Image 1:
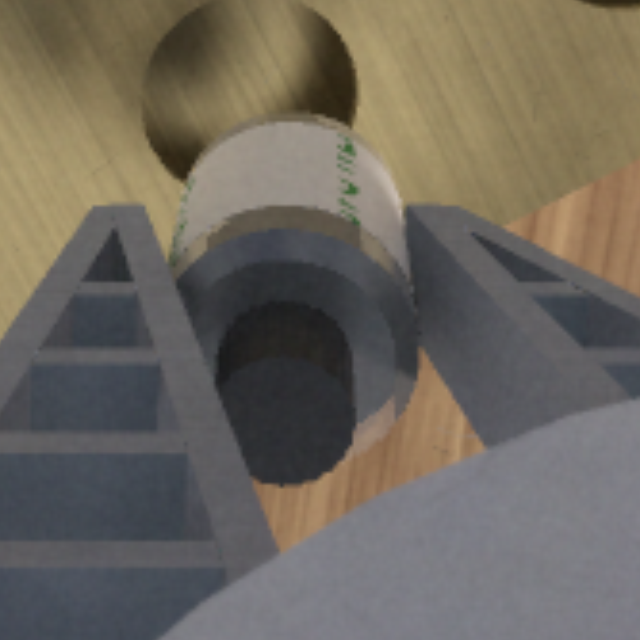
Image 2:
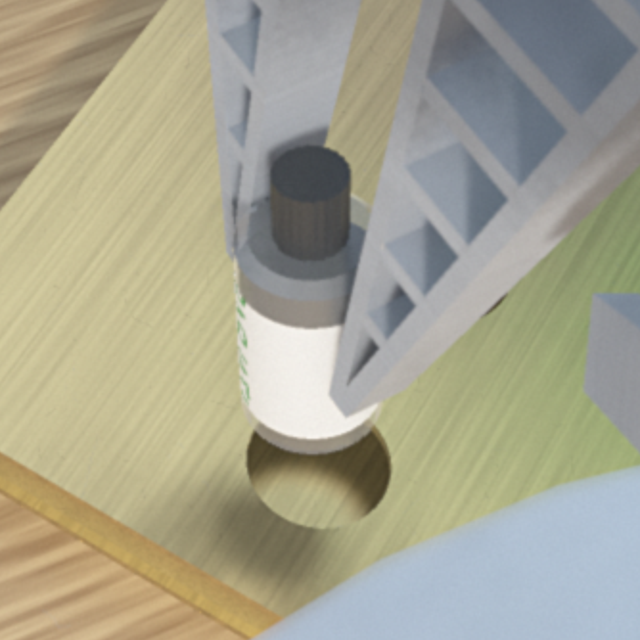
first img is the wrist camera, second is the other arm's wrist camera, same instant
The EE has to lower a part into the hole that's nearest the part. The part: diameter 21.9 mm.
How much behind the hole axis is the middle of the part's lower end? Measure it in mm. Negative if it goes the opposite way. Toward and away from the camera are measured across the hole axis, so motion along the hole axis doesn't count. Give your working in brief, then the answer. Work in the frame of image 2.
Image 2: leading end at (311, 404), hole at (318, 461)
Image 1: leading end at (289, 209), hole at (249, 99)
Let g be the gap along the axis, d the offset away from image 2's camera, and s the offset to the right in image 2
s ≈ -3.4 mm
In image 2 it looks 8.5 mm out along the axis: 0.45 g + 0.89 d + 0.01 s = 8.5
In image 1 it looks 11.7 mm out along the axis: 0.29 g - 0.94 d - 0.17 s = 11.7
Solving: g = 26.3 mm, d = -3.7 mm
Answer: -3.7

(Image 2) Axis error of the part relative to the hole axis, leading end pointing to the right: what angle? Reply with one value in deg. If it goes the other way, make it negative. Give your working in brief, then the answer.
Leading end at (311, 404)
50 mm back along its center line: (310, 187)
If it were straight, that would be at (354, 230)
The difference has a component of 53.7 px to the left
At about 7.47 px/mm, that's 53.7 / 7.47 = 7.2 mm
Its rear end leans asin(7.2 / 50) = 8° that way, so its leading end points to the right
Answer: 8

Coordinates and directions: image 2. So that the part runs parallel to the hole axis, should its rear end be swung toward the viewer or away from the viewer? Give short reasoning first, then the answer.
If it were straight, the part would be seen about 29° from end-on
It's seen about 36° from end-on
Its rear end leans 36 - 29 = 7° away from the viewer, so its leading end points toward the viewer
Answer: Toward

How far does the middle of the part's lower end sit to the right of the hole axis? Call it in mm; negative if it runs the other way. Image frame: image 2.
-3.4
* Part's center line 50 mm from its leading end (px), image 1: (283, 407)
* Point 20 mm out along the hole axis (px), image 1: (279, 145)
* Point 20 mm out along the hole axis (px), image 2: (333, 407)
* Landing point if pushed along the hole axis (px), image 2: (293, 475)
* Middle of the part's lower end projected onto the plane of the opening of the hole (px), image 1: (249, 142)

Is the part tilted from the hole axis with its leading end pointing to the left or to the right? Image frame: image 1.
Right
